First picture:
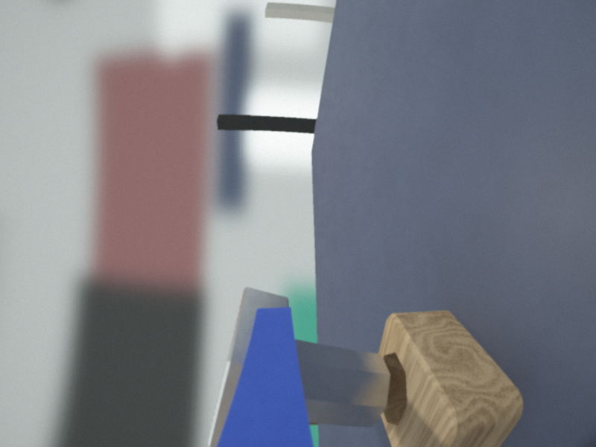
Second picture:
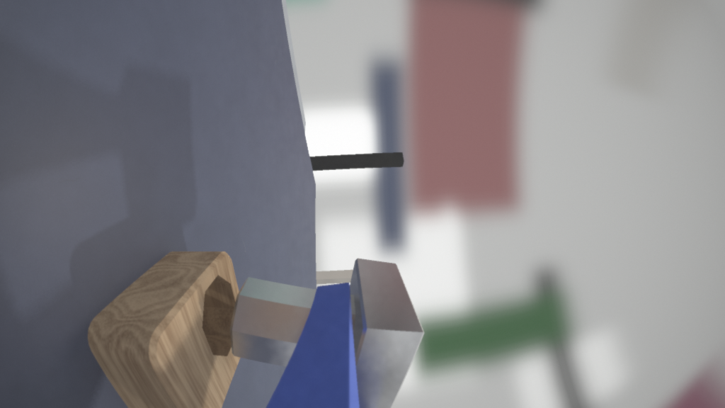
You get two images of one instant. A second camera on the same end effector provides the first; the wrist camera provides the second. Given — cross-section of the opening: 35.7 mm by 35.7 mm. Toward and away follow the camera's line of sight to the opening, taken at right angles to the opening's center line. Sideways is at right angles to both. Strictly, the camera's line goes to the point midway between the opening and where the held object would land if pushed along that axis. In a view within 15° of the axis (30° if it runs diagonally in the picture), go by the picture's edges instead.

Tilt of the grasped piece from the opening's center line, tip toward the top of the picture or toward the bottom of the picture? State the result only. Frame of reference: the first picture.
down
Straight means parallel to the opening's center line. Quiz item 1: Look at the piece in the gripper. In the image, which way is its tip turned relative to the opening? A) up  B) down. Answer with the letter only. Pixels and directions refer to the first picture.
B
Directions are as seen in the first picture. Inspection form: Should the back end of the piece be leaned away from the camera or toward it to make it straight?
The back end should be leaned 10° away from the camera.
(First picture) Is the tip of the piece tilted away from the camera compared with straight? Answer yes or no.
yes
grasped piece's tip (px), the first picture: (371, 390)
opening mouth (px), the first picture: (391, 389)
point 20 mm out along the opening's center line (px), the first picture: (351, 392)
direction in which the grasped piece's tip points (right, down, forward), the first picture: [0.96, 0.27, 0.12]
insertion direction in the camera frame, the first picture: [1.00, 0.05, 0.07]
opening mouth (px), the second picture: (221, 316)
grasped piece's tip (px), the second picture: (241, 317)
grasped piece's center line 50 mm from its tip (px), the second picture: (352, 335)
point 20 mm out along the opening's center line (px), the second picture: (262, 318)
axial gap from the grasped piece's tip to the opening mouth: 10 mm
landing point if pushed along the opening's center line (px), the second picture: (221, 316)
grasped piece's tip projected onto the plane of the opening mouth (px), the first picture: (391, 388)
